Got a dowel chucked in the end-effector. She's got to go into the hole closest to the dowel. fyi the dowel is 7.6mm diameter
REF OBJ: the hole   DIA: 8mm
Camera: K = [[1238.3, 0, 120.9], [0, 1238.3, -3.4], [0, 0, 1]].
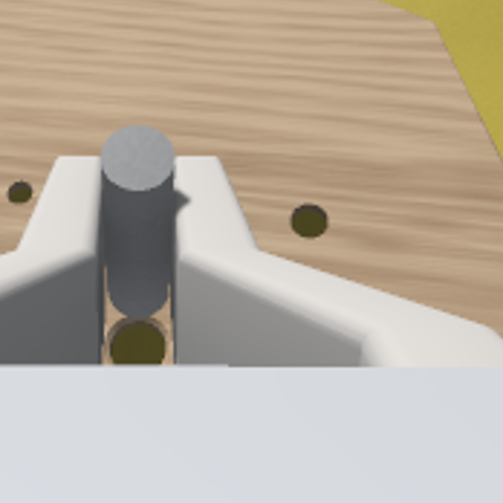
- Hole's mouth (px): (137, 346)
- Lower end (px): (138, 288)
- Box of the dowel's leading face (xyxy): [107, 259, 169, 318]
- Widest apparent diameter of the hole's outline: 58 px
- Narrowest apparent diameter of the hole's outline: 54 px
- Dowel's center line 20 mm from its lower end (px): (138, 212)
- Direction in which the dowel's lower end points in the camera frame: [0.01, 0.60, 0.80]
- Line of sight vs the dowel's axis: 24°
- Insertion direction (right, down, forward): [0.11, 0.62, 0.78]
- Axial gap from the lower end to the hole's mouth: 24 mm
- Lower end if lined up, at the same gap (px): (116, 267)
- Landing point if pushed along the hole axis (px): (156, 365)
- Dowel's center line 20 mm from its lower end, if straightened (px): (119, 208)

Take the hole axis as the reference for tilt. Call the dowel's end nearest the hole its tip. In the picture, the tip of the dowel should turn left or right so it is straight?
right

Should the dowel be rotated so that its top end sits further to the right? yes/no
no

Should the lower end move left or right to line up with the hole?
Left

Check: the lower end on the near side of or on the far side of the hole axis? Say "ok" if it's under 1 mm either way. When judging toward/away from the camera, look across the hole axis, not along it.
Near side

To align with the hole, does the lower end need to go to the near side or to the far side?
Far side

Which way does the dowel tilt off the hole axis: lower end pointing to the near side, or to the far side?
Far side

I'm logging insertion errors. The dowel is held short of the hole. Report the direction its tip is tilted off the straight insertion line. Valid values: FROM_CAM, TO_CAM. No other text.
FROM_CAM
